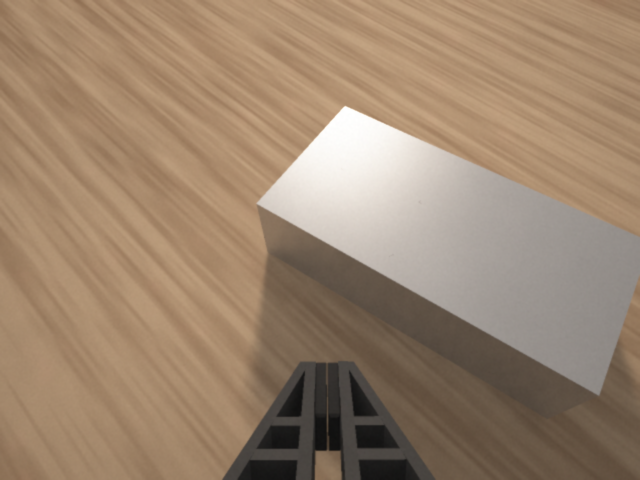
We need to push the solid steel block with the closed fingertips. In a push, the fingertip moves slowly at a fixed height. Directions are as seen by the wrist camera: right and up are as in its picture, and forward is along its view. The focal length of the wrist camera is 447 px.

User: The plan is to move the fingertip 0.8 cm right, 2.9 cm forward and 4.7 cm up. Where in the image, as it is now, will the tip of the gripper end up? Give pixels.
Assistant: (352, 192)

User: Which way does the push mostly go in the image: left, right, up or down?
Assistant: up

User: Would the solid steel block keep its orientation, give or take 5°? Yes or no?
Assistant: No
